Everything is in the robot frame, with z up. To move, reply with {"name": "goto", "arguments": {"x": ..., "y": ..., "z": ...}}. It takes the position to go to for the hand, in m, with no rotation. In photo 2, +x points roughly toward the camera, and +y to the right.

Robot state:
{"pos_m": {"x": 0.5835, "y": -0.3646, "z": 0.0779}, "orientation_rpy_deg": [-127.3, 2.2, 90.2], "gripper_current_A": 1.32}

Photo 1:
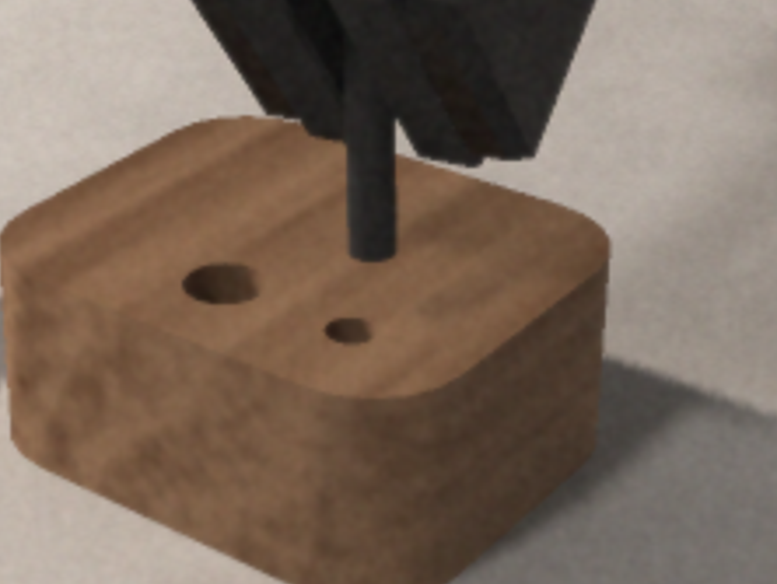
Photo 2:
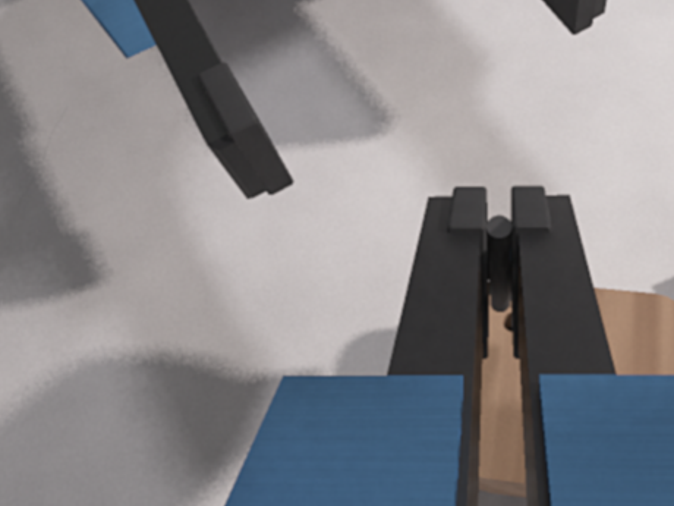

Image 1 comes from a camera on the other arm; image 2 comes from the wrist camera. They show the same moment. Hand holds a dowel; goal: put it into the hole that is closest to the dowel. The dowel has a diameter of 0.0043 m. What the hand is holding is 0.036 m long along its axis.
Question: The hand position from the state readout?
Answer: {"x": 0.5835, "y": -0.3646, "z": 0.0779}

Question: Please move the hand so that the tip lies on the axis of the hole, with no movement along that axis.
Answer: {"name": "goto", "arguments": {"x": 0.5845, "y": -0.3620, "z": 0.0779}}

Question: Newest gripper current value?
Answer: 1.32 A

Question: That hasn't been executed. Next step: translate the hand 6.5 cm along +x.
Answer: {"name": "goto", "arguments": {"x": 0.6485, "y": -0.3646, "z": 0.0779}}
